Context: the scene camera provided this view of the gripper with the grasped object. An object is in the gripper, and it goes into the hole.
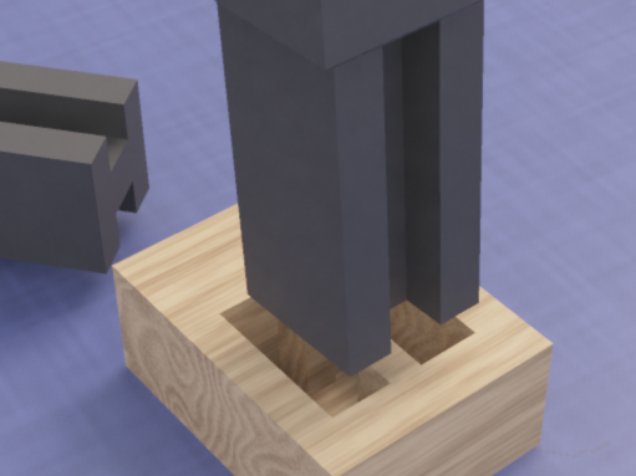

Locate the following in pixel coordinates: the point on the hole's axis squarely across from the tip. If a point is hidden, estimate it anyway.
[346, 286]

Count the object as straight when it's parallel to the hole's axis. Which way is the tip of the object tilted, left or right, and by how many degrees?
Right, 2 degrees

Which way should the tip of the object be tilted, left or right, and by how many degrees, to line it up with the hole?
Left, 2 degrees

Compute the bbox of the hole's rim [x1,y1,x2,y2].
[230, 243, 462, 412]

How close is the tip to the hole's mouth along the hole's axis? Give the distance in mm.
7 mm

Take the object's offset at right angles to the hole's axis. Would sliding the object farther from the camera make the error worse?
No

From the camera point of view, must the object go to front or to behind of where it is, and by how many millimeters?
To behind, 2 mm

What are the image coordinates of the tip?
[362, 298]

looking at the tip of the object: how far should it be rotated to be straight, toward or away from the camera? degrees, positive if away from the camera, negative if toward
+4°

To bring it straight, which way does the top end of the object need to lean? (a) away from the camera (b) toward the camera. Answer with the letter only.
b

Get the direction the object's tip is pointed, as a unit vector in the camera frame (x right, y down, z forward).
[0.03, 0.77, 0.64]

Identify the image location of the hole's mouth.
[346, 323]

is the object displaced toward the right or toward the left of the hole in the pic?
toward the right

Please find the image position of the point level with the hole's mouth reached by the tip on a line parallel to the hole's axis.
[361, 335]
